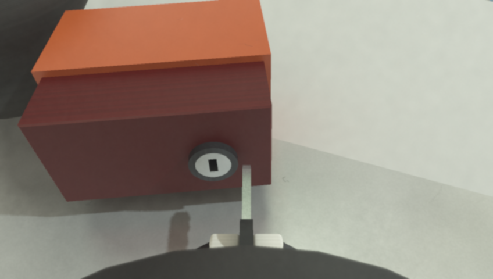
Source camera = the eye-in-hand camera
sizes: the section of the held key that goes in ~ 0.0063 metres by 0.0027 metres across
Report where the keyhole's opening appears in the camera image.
(213, 165)
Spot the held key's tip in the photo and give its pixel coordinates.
(246, 167)
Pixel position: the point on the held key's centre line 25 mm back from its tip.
(246, 234)
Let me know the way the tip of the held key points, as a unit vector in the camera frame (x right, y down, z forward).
[0.00, -0.75, 0.66]
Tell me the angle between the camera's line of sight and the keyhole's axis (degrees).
48.8 degrees
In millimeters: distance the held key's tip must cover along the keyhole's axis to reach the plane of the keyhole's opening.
2.3 mm
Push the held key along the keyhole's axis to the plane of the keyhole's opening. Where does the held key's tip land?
(246, 161)
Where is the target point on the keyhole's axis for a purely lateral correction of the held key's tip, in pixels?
(213, 170)
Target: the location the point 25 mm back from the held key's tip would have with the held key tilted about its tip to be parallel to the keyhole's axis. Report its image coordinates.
(252, 231)
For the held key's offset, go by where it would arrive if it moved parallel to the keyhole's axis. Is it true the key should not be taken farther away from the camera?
No
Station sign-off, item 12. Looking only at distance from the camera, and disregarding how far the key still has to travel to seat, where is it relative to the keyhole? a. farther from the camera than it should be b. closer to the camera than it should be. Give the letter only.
b
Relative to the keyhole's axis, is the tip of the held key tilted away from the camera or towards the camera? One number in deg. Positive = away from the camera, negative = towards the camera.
-3.3
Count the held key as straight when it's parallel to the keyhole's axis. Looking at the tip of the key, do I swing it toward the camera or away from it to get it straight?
Away
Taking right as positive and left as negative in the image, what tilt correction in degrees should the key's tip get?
-4.3°
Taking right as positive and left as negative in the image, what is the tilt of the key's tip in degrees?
4.3°
